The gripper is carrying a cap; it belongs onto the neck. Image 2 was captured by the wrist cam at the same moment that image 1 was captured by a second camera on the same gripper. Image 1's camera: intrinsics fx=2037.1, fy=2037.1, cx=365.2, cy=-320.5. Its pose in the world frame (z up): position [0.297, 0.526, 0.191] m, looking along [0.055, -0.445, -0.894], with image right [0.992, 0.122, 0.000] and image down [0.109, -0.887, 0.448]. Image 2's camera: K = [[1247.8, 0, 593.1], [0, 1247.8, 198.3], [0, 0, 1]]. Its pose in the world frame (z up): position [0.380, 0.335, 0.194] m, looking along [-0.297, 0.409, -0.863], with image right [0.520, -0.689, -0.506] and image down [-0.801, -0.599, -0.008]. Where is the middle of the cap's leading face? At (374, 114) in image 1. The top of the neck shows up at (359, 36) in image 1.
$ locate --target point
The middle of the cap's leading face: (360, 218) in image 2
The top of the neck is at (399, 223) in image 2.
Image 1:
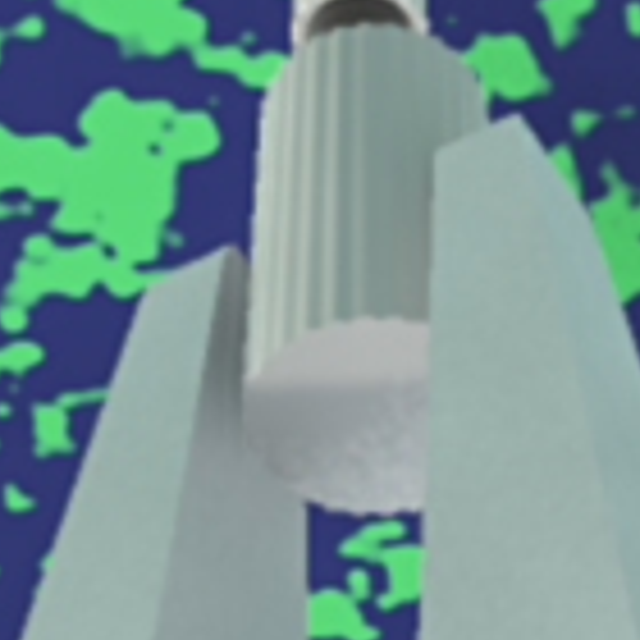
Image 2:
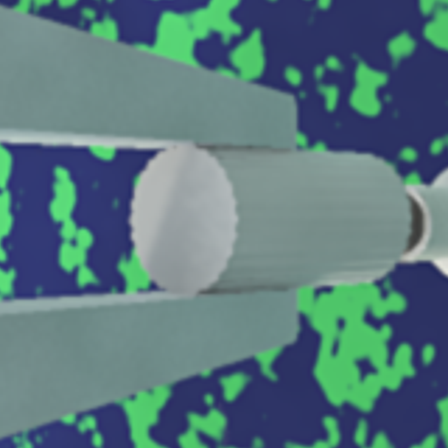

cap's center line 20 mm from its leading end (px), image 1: (375, 298)
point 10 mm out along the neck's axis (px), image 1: (359, 113)
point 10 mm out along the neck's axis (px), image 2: (352, 224)
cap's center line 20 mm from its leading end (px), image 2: (252, 219)
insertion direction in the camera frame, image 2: [0.51, 0.01, 0.86]
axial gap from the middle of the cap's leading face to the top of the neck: 9.5 mm
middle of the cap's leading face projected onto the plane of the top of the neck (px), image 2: (405, 217)
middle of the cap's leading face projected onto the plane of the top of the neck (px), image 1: (374, 41)
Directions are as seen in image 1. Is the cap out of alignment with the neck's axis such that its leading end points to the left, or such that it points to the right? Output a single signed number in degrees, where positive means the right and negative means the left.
0
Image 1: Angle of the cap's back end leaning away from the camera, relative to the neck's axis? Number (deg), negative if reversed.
0
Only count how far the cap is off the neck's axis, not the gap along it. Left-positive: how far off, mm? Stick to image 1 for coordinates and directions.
-1.2 mm
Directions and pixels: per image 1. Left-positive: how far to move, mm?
1.2 mm
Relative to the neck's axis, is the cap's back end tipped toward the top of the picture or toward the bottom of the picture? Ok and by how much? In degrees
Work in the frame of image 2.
0 deg
